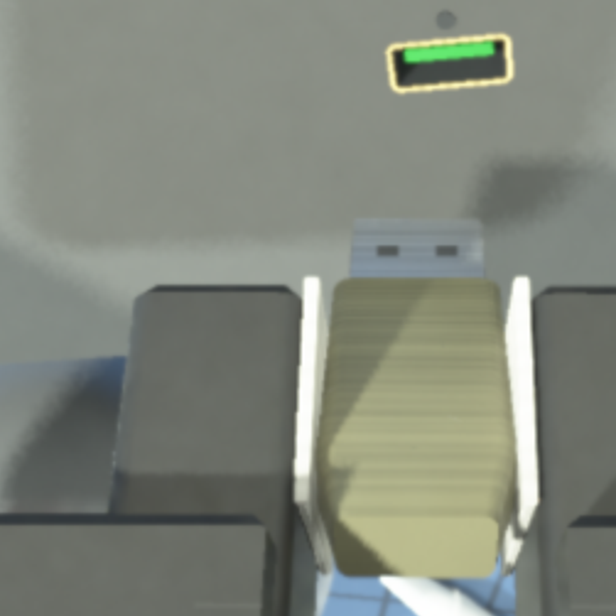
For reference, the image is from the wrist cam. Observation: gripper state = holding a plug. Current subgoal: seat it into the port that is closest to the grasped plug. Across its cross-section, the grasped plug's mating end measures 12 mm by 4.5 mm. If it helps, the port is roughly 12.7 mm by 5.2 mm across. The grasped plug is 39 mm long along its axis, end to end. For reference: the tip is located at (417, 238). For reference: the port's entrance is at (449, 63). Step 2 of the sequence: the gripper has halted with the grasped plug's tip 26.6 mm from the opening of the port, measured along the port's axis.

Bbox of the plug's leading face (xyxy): [353, 217, 481, 258]
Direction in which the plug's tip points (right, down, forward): [0.00, -0.61, 0.79]
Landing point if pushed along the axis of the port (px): (419, 84)
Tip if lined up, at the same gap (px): (453, 216)

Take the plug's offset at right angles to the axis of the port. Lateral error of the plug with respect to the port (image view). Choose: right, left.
Left

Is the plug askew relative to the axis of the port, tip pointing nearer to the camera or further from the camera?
Further

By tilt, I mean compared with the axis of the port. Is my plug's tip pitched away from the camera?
Yes.

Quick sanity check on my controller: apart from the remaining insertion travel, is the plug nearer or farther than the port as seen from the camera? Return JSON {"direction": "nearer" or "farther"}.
{"direction": "farther"}

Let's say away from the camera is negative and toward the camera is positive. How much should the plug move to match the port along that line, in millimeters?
+2.6 mm

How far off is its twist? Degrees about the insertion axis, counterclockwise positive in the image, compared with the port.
-6

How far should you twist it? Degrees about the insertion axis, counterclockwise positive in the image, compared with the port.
+6
